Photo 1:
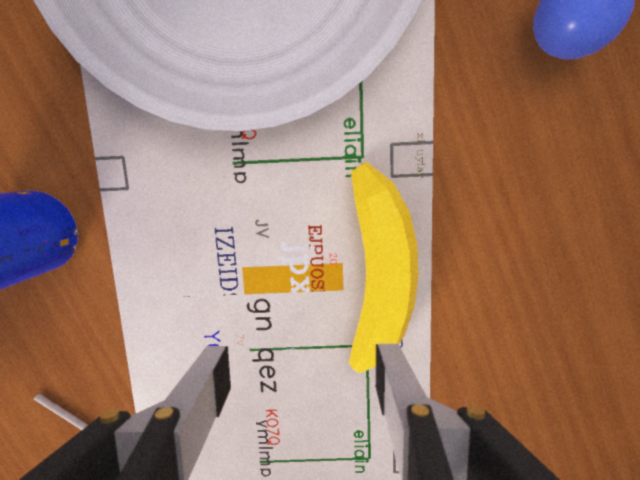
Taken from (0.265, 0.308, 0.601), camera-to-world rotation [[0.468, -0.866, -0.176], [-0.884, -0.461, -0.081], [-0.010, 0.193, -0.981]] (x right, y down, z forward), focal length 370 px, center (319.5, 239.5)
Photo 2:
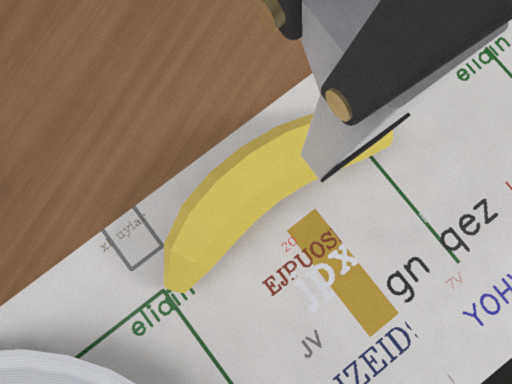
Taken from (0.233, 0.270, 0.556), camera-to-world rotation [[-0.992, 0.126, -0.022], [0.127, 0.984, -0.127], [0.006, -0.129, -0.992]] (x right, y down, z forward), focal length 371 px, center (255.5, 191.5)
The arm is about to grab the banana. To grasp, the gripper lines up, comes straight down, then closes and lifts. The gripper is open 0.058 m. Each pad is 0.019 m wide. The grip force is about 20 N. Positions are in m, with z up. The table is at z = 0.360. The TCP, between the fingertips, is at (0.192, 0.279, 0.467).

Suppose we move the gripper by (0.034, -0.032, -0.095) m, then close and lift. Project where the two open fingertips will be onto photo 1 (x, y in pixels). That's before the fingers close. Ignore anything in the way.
(334, 266) and (424, 265)

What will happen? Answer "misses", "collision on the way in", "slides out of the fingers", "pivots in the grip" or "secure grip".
secure grip
